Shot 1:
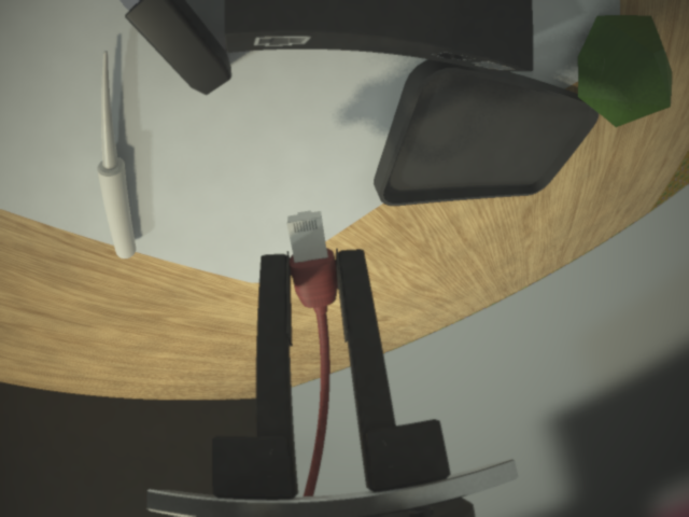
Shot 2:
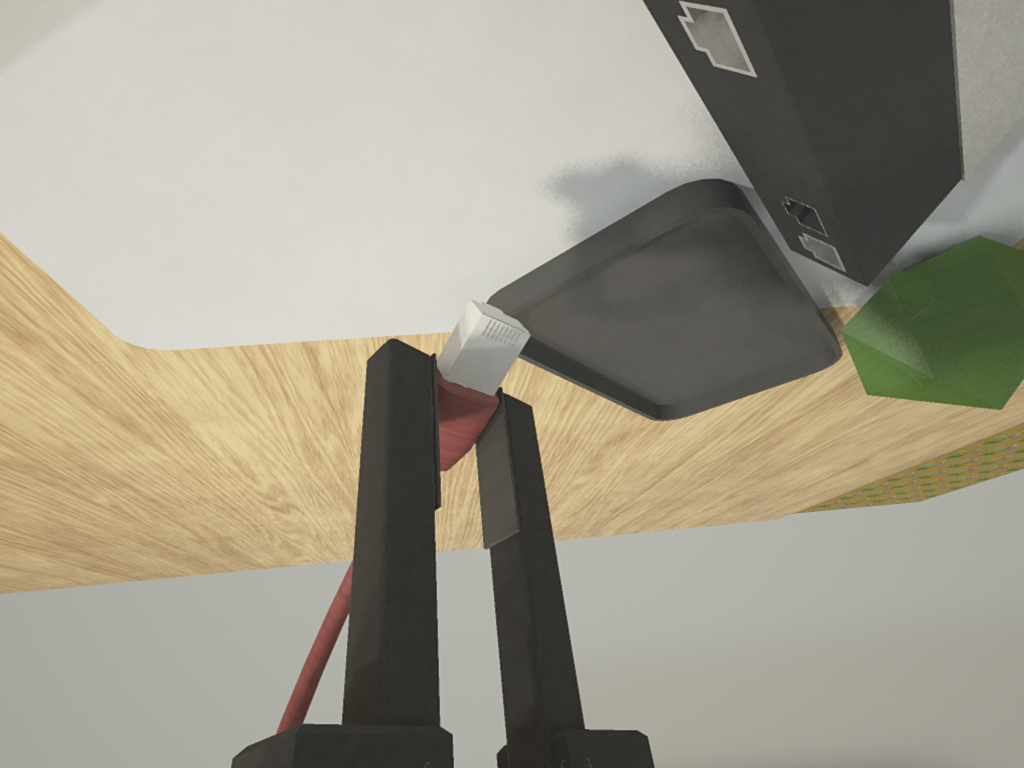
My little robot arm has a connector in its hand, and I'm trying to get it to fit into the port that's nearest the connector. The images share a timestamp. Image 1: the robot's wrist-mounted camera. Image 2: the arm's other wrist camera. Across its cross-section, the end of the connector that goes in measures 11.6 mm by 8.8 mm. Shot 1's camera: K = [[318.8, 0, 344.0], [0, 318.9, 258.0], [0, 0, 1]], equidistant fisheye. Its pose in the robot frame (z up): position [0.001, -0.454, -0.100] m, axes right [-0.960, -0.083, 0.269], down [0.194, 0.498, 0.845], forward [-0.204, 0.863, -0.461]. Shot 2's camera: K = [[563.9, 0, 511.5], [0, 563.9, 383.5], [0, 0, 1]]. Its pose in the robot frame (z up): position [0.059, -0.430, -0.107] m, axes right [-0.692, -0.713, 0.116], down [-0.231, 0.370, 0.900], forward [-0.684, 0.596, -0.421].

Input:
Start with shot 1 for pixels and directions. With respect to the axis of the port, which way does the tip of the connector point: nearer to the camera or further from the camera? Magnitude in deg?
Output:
0 deg
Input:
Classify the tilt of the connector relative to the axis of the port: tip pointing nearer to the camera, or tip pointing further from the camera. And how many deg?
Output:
0 deg
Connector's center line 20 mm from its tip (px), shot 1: (313, 268)
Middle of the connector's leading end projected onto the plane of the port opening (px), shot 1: (298, 47)
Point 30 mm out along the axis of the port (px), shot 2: (597, 209)
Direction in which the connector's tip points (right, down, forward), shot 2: [0.50, -0.82, -0.28]
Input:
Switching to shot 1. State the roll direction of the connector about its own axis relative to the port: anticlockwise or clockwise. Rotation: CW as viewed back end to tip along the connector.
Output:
Anticlockwise
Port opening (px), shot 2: (719, 39)
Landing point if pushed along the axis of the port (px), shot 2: (686, 57)
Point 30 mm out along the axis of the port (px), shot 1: (284, 146)
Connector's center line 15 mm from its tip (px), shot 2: (463, 380)
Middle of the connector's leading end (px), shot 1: (304, 216)
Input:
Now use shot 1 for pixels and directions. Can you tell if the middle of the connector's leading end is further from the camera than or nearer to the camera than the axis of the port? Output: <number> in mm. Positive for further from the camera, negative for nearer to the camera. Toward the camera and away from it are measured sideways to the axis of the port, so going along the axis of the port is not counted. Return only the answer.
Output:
11.5
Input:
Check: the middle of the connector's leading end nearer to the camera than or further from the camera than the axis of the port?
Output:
Further
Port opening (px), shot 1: (281, 40)
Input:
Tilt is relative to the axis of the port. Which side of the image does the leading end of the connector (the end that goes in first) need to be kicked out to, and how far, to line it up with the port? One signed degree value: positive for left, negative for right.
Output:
-6°
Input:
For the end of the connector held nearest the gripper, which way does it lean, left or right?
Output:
right
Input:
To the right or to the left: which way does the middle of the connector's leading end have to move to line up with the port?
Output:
Left
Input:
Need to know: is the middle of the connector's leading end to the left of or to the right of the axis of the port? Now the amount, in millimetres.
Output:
4.8 mm right
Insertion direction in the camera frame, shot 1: [-0.01, -0.89, -0.45]
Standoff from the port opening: 54.8 mm
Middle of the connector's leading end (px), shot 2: (501, 316)
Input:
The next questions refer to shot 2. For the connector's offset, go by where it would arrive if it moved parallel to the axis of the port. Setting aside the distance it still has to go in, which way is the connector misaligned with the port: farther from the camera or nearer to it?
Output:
Farther
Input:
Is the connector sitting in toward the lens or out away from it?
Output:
out
